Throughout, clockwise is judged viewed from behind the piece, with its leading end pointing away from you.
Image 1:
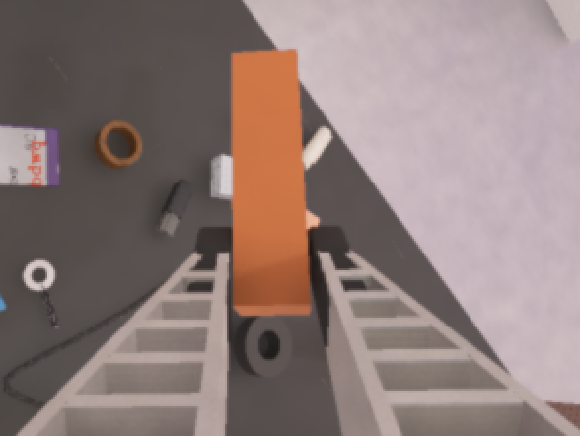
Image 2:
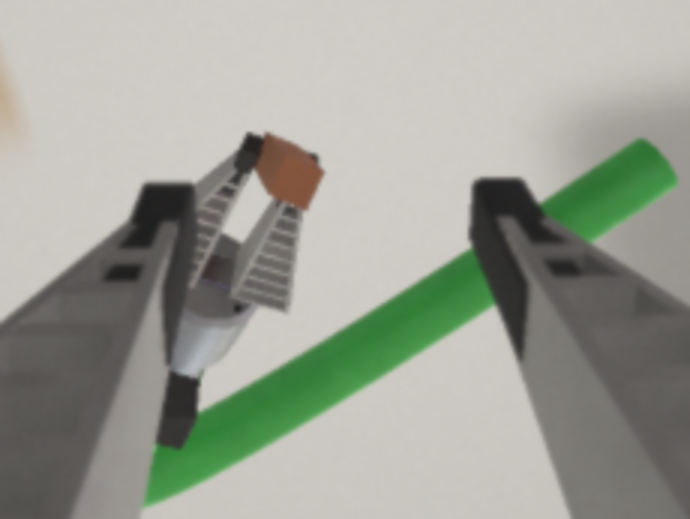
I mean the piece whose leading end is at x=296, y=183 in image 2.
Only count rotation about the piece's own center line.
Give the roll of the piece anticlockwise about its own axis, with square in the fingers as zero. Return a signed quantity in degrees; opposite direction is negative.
+5.4
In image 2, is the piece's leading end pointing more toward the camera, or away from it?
toward
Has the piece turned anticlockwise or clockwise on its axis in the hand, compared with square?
anticlockwise
